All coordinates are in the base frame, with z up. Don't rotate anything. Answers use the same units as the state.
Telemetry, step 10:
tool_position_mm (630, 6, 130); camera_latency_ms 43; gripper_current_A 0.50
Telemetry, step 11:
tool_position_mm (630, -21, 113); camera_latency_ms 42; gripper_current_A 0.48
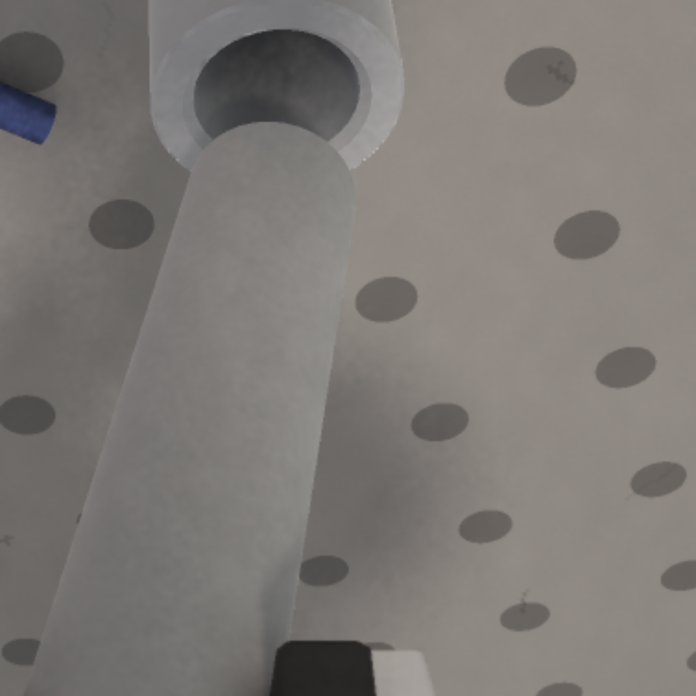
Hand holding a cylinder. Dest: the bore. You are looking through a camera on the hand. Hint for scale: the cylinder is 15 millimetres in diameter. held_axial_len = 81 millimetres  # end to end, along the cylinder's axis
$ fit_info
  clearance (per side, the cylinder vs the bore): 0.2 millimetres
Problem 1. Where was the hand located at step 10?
(630, 6, 130)
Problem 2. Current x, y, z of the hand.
(630, -21, 113)
